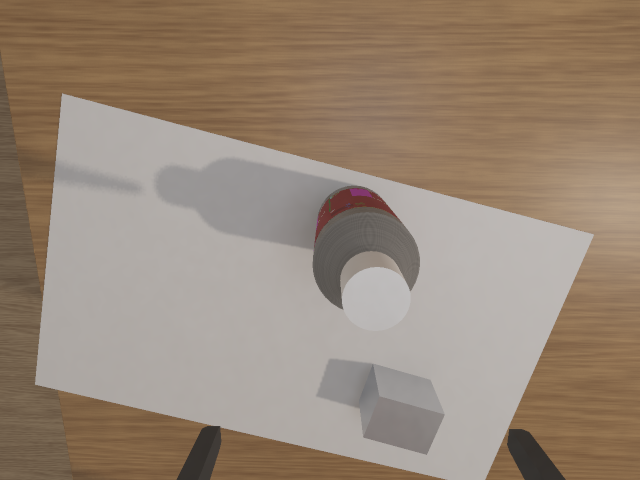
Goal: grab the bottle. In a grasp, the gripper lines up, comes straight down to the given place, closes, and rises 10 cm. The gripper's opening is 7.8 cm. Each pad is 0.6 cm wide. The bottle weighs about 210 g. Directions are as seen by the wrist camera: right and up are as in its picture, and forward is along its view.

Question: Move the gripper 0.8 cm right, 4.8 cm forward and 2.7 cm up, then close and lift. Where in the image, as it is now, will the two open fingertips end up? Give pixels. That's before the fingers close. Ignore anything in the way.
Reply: [271, 307] and [472, 308]

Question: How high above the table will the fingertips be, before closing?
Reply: 15.9 cm

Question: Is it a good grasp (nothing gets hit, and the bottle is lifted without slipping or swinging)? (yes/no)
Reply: no

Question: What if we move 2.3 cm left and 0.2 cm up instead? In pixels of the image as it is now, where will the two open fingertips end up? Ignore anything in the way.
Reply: [135, 426] and [421, 429]

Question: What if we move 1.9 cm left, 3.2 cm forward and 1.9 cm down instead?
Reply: [189, 445] and [412, 447]

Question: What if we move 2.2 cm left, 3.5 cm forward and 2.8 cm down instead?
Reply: [182, 467] and [401, 469]
